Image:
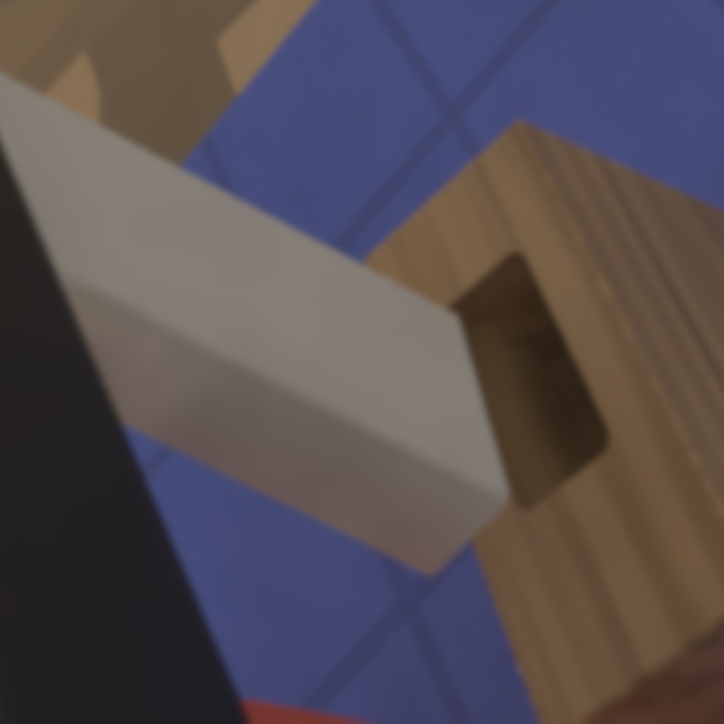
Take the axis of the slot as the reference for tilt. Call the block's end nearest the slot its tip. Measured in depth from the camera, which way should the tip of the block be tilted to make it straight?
Away from the camera

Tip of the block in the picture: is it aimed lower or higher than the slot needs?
lower

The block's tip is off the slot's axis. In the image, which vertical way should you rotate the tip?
Up

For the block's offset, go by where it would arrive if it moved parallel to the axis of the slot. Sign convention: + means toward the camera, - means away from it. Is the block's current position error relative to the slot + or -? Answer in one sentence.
The error is +.

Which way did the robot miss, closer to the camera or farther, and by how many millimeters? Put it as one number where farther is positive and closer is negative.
-3.3 mm

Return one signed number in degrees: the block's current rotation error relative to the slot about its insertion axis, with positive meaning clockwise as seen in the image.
-2

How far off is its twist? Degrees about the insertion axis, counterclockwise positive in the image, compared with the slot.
+2

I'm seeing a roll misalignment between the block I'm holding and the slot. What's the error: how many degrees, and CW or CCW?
2° CCW

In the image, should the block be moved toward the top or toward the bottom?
Top

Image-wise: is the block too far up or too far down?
Too far down

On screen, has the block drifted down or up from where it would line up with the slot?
Down
